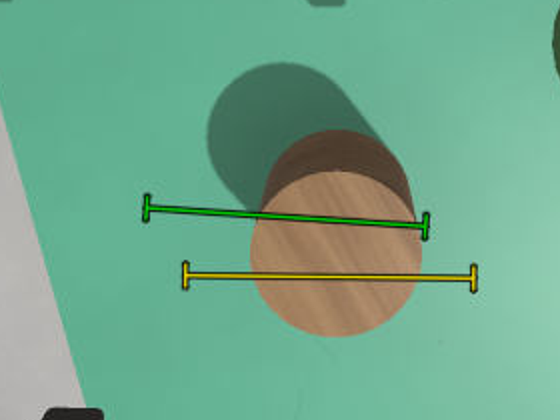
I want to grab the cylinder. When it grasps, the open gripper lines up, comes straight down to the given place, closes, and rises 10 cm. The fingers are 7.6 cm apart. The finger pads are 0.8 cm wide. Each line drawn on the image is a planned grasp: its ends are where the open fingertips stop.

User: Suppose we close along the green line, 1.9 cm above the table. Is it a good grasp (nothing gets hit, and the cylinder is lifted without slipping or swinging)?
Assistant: Yes.
